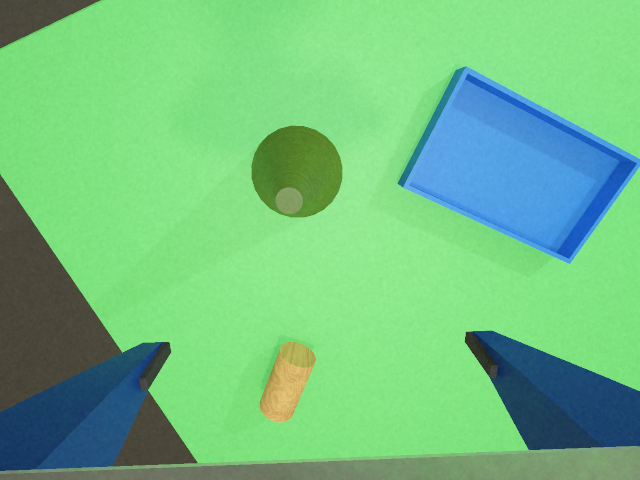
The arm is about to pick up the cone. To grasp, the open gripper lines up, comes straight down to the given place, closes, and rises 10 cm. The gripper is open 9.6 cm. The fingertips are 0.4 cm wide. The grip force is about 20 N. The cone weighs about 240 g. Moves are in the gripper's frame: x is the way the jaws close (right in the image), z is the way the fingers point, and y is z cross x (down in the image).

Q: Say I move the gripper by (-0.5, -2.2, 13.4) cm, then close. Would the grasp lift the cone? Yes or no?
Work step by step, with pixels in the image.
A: Open fingertips: (234, 196) and (377, 192)
Their height above the table: 9.1 cm
Way in: clear.
The fingers overlap it by 2.7 cm from their tips.
Width at the pads: 3.0 cm
Once gripped, the pads press on it about 15° from head-on.
Weight: about 240 g
Center of mass: (295, 179), 0.3 cm horizontally from the middle of where it's gripped
The pads can hold that.
Answer: Yes

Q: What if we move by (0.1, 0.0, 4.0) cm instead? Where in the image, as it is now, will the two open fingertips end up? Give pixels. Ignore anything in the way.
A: (208, 290) and (428, 283)

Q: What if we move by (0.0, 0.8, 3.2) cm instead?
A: (203, 315) and (430, 308)
